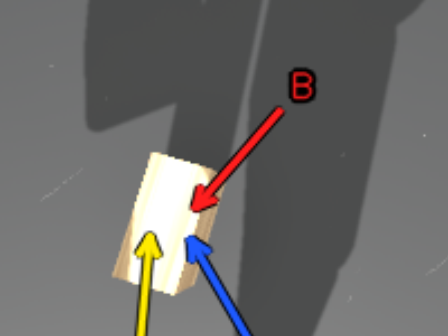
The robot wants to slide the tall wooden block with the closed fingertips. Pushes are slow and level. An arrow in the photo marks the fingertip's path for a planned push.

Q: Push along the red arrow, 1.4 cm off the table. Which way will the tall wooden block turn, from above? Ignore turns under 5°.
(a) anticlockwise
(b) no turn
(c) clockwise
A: b
